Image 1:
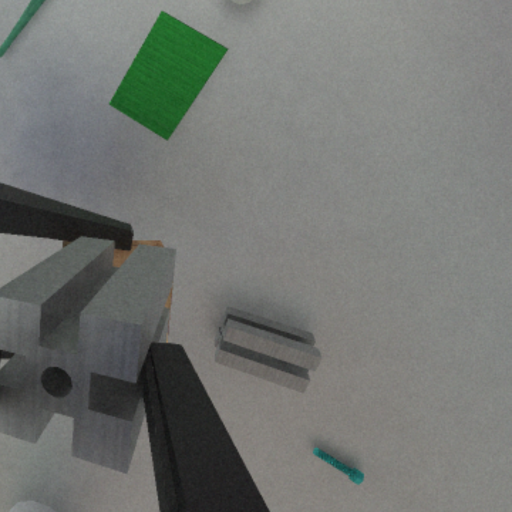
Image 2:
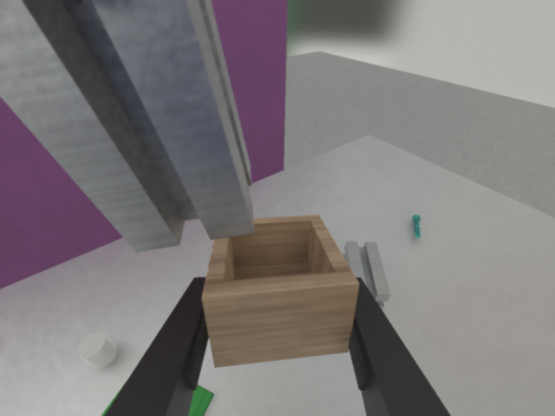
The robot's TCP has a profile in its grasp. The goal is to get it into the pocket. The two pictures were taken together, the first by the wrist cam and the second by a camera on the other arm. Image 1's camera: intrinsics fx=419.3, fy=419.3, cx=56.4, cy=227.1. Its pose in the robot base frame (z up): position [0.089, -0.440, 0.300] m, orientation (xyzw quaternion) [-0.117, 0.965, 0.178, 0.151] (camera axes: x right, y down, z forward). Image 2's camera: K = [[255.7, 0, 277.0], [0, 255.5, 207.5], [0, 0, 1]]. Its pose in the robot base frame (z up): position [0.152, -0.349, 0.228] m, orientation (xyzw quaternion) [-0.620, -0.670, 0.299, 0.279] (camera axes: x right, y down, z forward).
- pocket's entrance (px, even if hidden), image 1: [114, 317]
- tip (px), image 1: [123, 288]
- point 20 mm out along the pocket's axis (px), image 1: [119, 350]
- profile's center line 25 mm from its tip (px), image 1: [102, 317]
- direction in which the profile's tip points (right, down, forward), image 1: [0.36, -0.18, 0.91]
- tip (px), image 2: [201, 202]
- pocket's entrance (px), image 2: [274, 245]
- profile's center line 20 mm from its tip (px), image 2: [173, 141]
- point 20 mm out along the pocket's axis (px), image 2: [273, 187]
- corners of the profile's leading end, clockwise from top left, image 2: [162, 179], [250, 164], [254, 233], [136, 252]
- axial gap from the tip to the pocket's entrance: 16.3 mm
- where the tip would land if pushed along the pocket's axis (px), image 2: [208, 249]
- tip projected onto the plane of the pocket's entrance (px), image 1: [118, 266]
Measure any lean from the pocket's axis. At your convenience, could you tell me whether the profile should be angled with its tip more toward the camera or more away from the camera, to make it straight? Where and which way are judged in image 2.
Toward
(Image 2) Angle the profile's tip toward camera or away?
toward
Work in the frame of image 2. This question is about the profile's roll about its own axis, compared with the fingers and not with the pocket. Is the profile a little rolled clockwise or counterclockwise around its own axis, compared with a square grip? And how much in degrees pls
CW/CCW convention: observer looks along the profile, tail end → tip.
1.5° clockwise
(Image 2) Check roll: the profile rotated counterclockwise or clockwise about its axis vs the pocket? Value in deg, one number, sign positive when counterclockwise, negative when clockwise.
-1.5
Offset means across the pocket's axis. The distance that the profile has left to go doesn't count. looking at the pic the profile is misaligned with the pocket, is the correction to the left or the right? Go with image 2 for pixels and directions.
to the right
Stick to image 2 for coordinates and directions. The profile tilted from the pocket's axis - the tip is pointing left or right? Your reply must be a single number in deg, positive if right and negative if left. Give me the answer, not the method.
9.6
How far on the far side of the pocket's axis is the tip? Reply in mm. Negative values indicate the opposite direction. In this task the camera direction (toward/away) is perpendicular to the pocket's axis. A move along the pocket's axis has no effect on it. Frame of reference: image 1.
-20.7
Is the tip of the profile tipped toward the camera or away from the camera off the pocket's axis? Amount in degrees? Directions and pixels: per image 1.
12.3° away
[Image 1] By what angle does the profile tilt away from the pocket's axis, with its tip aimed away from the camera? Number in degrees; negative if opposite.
12.3
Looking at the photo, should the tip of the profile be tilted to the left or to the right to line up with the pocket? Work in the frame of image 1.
To the left.
